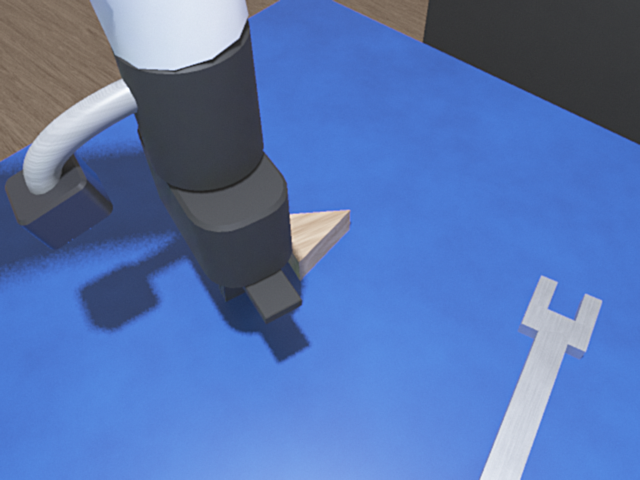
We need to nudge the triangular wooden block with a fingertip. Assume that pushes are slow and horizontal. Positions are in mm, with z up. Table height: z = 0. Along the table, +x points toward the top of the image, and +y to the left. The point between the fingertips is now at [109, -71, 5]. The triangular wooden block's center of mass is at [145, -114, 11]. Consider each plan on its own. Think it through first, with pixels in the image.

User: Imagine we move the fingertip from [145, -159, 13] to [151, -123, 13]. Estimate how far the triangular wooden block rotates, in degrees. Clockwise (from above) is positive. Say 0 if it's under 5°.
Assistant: Center of mass: [306, 238]
Path: [373, 236] to [319, 229]
Looking along the push, its line passes 7 mm right of the center of mass.
Pushing on the right turns it counterclockwise.
Answer: -25

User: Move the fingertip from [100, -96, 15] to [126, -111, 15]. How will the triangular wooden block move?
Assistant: Center of mass: [306, 238]
Path: [276, 292] to [300, 257]
Looking along the push, its line passes 6 mm right of the center of mass.
Pushing on the right turns it counterclockwise.
Answer: It slides, and turns counterclockwise by about 25° (seen from above).

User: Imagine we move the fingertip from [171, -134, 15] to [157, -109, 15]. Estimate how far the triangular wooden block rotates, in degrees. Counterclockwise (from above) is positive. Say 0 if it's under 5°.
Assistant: Center of mass: [306, 238]
Path: [336, 205] to [298, 221]
Looking along the push, its line passes 13 mm right of the center of mass.
Pushing on the right turns it counterclockwise.
Answer: 11

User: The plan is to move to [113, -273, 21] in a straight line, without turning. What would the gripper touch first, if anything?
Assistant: Path of the gripper's tip: [239, 288] to [562, 267]
Height above the table: 5 mm to 21 mm
After 31 mm, a finger hits the triangular wooden block at [299, 261].
Answer: The triangular wooden block
